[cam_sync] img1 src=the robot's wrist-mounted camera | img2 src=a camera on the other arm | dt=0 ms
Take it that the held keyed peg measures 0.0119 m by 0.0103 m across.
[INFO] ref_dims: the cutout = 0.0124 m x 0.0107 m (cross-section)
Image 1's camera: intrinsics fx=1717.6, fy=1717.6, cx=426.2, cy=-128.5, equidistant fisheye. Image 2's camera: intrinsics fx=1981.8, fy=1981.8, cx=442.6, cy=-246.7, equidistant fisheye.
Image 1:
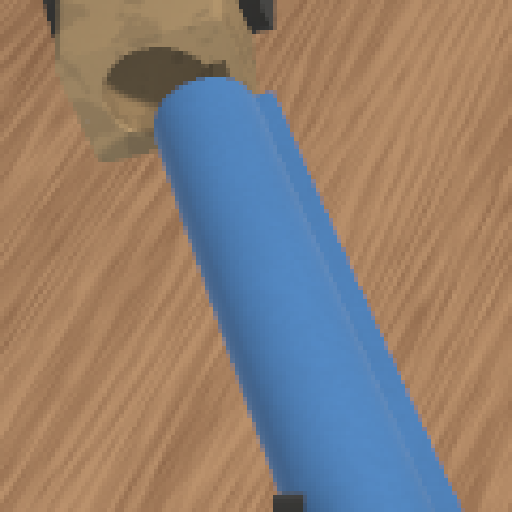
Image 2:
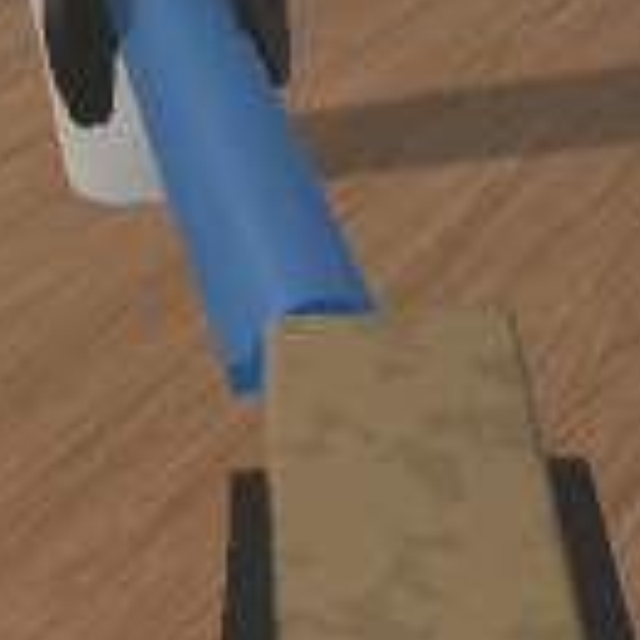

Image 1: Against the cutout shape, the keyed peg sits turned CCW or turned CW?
CW
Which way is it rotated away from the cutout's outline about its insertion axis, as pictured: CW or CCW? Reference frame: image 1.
CW
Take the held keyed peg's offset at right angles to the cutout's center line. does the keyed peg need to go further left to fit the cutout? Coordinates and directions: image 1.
yes
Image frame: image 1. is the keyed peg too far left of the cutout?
no
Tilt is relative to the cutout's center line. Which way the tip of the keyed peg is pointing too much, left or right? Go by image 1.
It points too much to the left.
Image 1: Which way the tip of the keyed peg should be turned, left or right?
It should be turned to the right.
